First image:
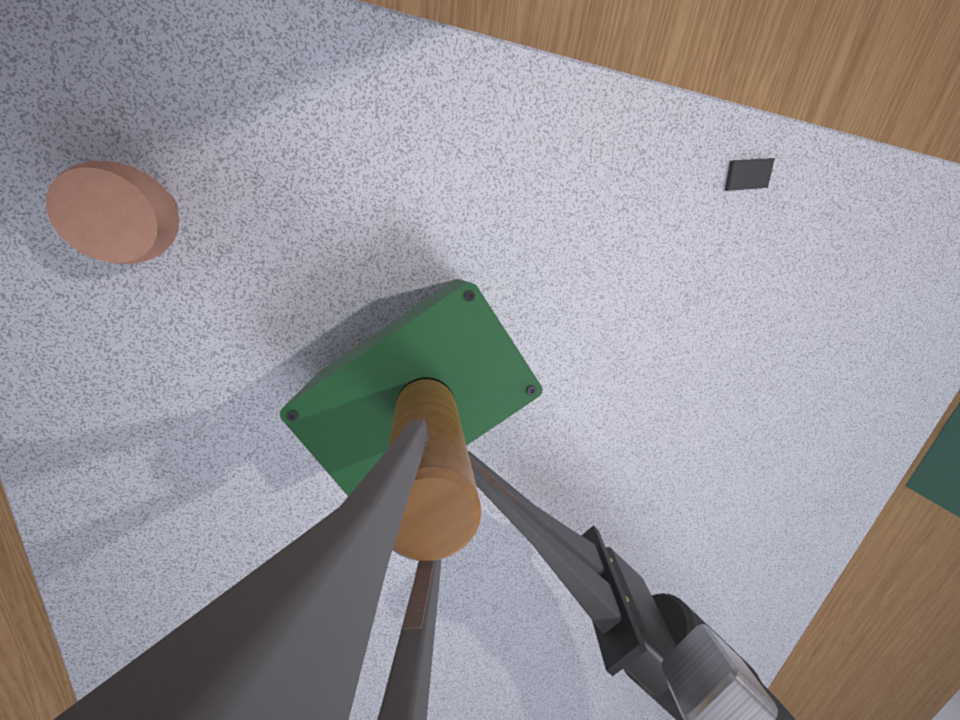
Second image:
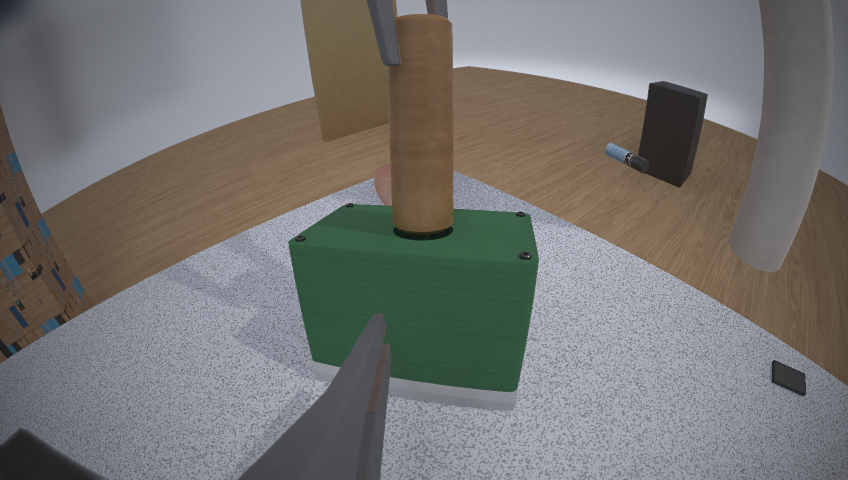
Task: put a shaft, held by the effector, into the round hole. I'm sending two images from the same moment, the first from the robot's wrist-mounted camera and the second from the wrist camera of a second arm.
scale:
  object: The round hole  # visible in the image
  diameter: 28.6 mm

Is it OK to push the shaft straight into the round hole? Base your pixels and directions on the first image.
Yes. It's lined up and straight, so push it straight in.
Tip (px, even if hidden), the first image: (426, 406)
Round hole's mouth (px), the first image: (425, 405)
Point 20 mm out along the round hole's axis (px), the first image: (426, 419)
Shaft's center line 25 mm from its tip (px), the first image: (426, 425)
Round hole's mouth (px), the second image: (423, 229)
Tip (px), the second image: (423, 225)
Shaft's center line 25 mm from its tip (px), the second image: (422, 173)
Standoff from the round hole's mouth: 2 mm
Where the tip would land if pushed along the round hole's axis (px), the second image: (423, 229)
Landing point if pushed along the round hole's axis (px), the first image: (425, 405)
